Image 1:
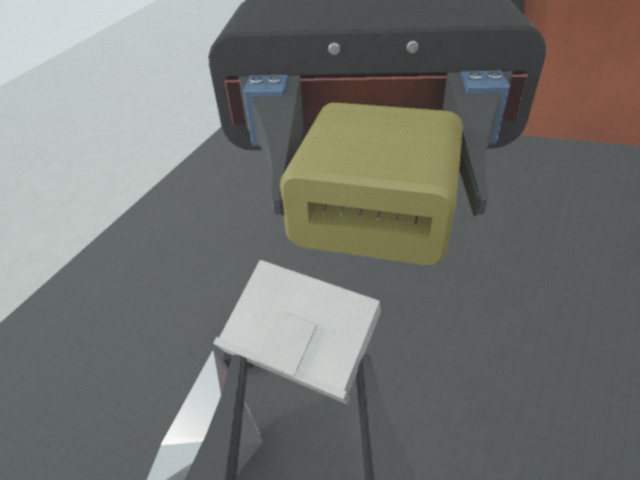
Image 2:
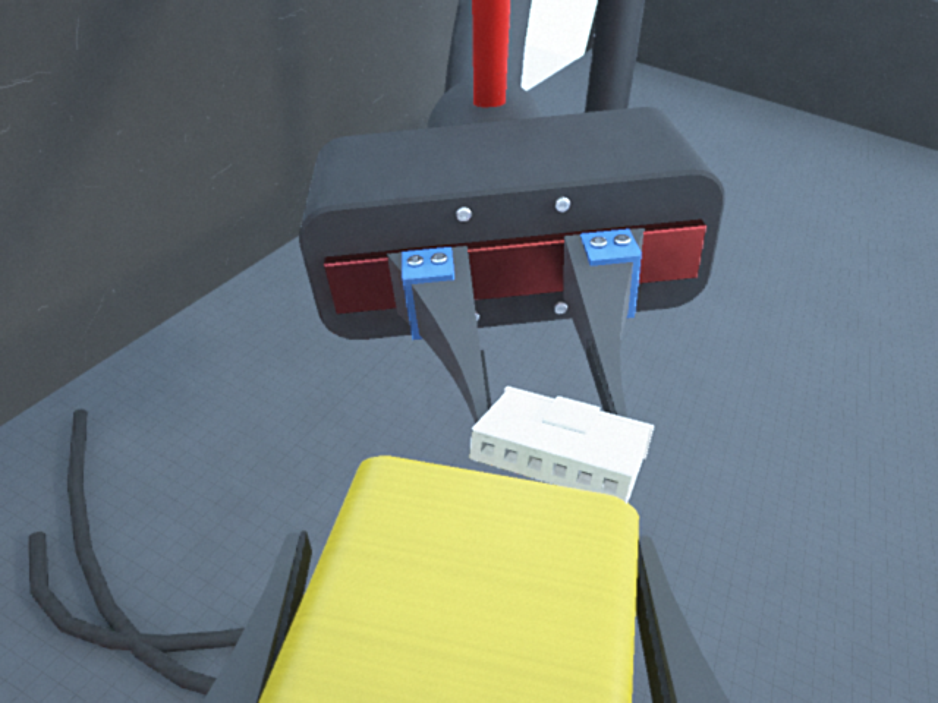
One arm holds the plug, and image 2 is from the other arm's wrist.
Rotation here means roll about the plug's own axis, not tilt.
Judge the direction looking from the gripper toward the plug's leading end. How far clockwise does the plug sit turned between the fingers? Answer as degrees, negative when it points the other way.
-13.1
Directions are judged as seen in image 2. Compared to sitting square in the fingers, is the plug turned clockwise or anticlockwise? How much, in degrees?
clockwise, 13.1 degrees
